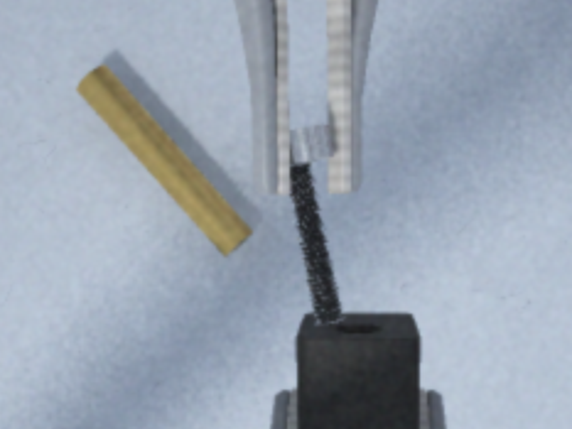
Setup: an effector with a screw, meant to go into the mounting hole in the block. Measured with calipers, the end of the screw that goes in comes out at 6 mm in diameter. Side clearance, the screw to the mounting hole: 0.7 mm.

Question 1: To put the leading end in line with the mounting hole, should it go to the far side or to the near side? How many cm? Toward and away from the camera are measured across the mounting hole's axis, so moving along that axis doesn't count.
Hard to tell from this view: somewhere between 0.90 cm to the near side and 0.30 cm to the far side. I'd look again from closer, or from another side.
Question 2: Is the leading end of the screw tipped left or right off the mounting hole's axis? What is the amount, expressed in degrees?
right, 11 degrees
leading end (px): (330, 322)
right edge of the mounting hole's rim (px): (378, 328)
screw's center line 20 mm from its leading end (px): (308, 220)
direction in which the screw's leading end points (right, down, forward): [0.19, 0.96, 0.19]
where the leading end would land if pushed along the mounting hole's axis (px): (330, 326)
